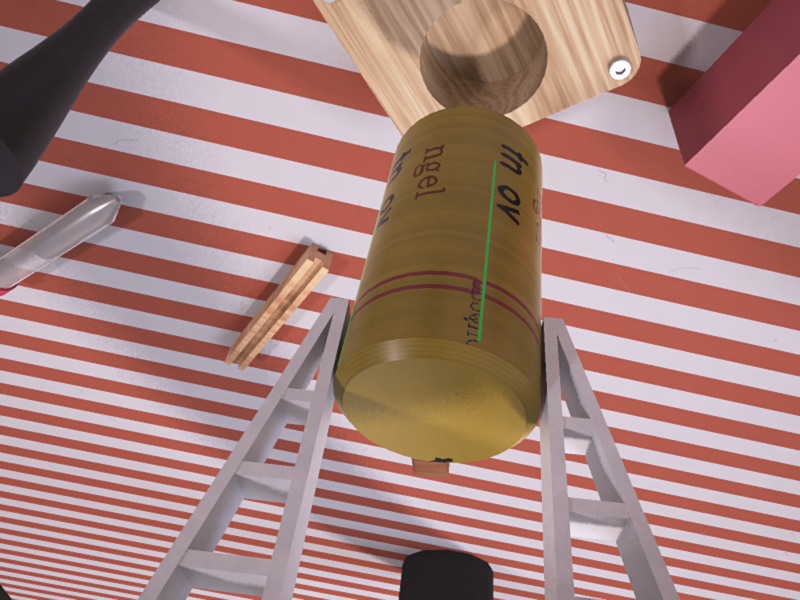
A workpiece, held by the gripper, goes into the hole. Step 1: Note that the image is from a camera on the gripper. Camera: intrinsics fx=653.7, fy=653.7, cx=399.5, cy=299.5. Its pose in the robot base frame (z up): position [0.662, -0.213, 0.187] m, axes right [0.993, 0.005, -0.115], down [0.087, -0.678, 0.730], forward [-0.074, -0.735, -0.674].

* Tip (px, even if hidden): (467, 167)
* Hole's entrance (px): (482, 62)
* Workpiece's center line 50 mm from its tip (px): (442, 346)
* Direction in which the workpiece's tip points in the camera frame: [0.15, -0.73, 0.67]
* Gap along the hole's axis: 0.0435 m
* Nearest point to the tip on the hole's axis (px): (476, 161)
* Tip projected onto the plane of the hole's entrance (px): (474, 68)
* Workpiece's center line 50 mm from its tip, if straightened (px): (453, 347)
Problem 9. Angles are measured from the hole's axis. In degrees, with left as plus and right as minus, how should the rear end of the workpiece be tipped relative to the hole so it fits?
-2°
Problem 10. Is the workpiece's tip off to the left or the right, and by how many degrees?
The right, 2°
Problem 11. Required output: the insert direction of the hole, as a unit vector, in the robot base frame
[0.00, 0.00, -1.00]
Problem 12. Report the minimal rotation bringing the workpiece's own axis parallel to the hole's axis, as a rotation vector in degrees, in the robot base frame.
[0, 2, 0]
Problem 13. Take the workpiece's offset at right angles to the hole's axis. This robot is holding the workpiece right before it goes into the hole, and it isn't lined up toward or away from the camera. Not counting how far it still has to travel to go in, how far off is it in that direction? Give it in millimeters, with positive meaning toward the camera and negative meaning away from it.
-1.6 mm
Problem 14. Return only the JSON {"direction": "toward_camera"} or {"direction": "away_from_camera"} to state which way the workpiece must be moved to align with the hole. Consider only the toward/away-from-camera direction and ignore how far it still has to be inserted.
{"direction": "toward_camera"}
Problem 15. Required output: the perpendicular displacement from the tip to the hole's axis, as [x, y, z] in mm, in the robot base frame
[1.9, 1.7, 0.0]
